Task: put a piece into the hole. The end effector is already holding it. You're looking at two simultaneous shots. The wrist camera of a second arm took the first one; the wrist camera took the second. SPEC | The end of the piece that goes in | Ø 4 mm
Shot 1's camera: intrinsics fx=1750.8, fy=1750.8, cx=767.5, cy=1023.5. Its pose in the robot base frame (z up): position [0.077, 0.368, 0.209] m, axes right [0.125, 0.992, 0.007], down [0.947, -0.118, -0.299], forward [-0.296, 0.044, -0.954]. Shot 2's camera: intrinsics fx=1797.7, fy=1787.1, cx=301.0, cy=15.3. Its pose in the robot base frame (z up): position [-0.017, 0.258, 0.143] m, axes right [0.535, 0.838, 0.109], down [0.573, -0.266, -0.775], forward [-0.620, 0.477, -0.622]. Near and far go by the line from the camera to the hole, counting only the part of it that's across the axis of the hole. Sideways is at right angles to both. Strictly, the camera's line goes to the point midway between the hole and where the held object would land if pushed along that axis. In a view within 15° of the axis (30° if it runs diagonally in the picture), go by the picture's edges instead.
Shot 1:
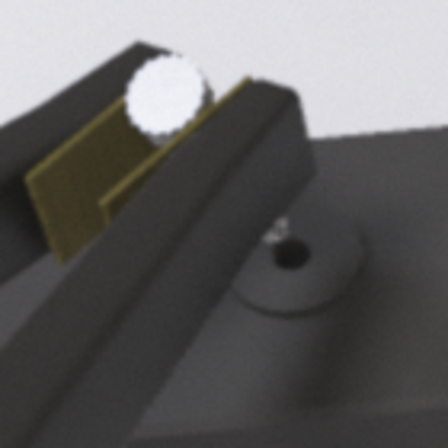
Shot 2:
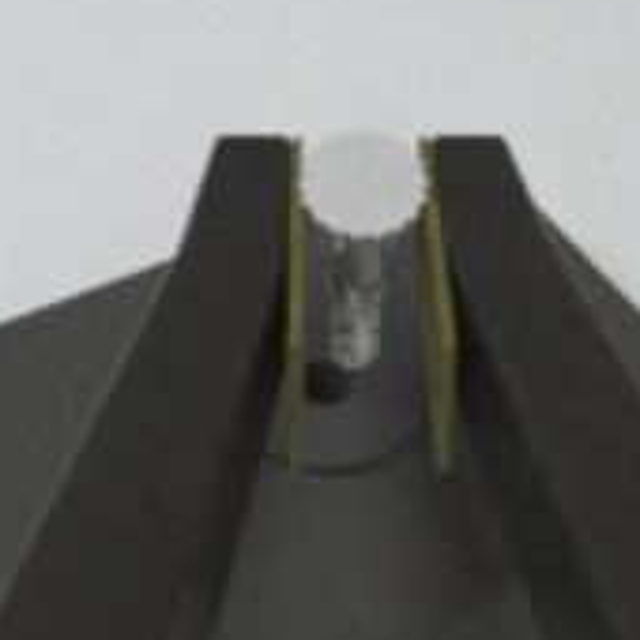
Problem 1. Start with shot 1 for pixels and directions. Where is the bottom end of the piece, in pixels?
(275, 228)

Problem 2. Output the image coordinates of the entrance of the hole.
(291, 253)

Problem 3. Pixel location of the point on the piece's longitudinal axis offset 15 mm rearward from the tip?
(217, 157)

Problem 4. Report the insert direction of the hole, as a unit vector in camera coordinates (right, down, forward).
[-0.01, 0.30, 0.95]

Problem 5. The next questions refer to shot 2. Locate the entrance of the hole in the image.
(323, 381)

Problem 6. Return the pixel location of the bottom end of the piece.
(354, 347)

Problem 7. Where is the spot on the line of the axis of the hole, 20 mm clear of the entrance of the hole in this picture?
(351, 226)

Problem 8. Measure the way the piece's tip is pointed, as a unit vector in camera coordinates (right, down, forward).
[0.00, 0.61, 0.80]

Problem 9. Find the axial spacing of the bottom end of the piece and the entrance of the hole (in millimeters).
8.3

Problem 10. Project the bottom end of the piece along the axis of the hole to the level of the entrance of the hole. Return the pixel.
(343, 407)

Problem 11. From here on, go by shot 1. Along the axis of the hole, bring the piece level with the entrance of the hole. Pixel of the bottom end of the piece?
(291, 273)

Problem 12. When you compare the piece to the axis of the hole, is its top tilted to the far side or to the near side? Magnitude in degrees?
5° to the near side

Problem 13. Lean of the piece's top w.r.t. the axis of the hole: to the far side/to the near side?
Near side

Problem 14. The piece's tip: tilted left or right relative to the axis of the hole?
Right

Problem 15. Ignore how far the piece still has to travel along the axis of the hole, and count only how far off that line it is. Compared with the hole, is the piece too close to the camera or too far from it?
Too close

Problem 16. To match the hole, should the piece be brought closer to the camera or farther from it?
Farther
